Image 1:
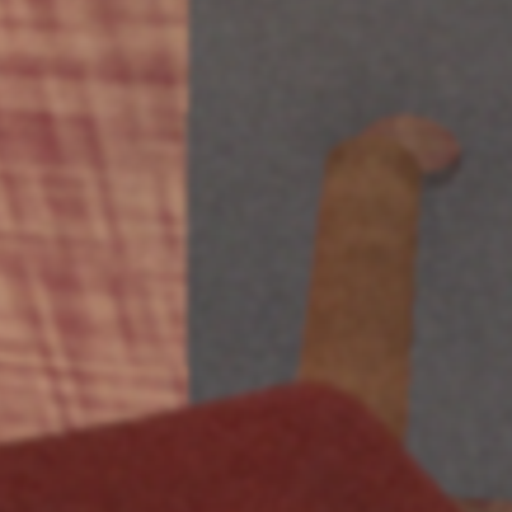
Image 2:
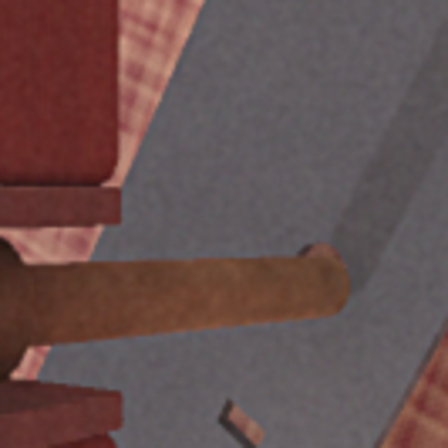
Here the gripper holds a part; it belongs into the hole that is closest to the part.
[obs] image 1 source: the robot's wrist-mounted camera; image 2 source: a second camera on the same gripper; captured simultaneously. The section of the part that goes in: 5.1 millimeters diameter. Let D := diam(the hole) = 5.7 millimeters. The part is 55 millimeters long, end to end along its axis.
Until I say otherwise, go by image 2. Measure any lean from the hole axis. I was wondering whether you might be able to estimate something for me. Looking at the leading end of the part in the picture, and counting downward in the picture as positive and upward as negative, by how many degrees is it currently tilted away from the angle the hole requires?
+2°
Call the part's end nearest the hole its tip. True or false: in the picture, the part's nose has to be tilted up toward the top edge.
True
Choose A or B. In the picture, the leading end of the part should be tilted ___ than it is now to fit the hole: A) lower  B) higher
B
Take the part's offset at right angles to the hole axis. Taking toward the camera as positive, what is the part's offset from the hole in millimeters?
1 mm
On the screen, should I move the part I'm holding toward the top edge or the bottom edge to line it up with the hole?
top
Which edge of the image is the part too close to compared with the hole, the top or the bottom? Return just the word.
bottom
